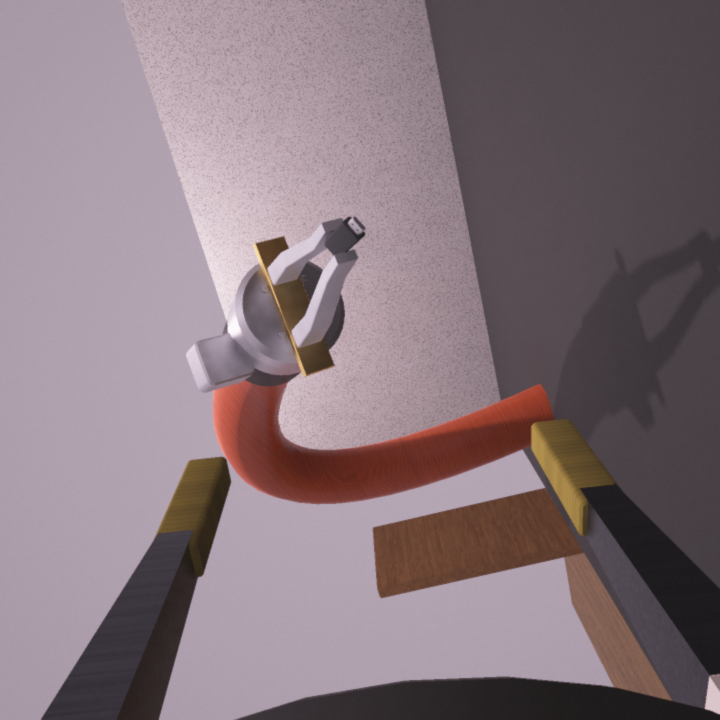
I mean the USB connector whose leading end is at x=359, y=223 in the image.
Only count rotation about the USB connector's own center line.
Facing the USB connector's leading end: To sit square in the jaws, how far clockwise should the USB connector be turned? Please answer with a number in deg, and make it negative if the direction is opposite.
24
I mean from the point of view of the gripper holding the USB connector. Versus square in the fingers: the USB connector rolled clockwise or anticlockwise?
Clockwise
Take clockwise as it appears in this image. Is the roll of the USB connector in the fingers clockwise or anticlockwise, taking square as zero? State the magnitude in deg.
Anticlockwise, 24°
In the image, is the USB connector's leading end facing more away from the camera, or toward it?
Toward
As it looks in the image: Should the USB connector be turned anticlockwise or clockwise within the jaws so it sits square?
Clockwise
